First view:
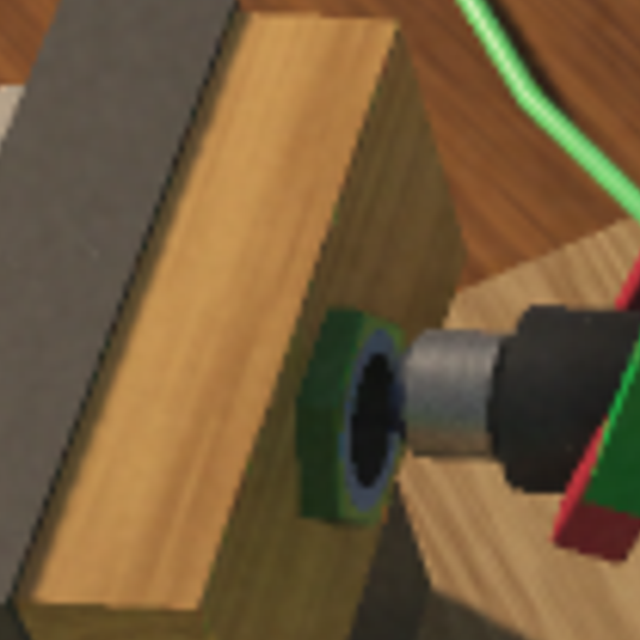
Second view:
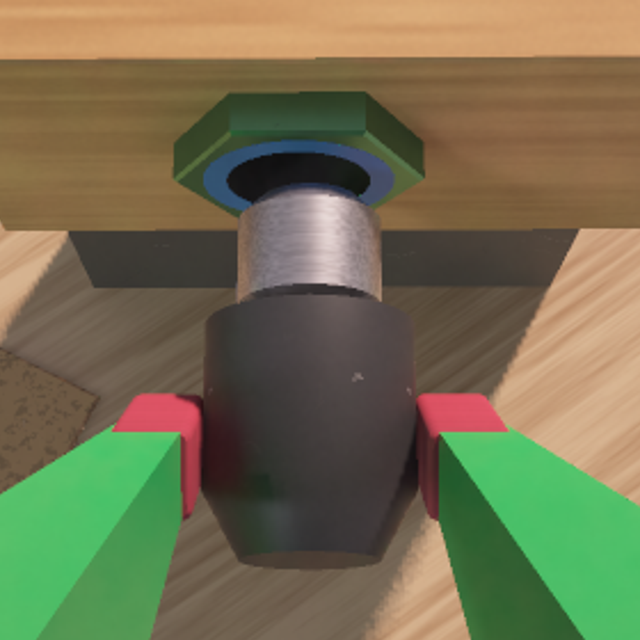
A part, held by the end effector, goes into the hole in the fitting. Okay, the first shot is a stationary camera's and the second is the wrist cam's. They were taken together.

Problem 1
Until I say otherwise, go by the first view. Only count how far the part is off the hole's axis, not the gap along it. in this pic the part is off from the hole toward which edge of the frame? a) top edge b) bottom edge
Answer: a
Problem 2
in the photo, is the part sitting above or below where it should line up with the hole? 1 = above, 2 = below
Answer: 1
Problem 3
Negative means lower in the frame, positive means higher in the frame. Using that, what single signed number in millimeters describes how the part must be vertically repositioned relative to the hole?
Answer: -3 mm
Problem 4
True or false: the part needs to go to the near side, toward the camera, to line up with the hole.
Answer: False
